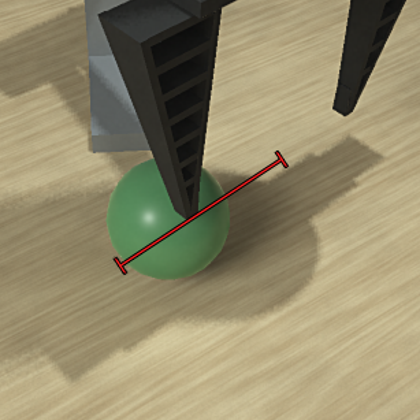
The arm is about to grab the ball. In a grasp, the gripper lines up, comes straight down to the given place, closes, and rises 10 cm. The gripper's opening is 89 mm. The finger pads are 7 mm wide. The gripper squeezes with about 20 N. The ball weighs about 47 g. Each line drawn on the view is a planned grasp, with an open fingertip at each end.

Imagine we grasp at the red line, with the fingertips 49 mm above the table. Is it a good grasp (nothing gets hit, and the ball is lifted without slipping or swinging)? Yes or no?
No
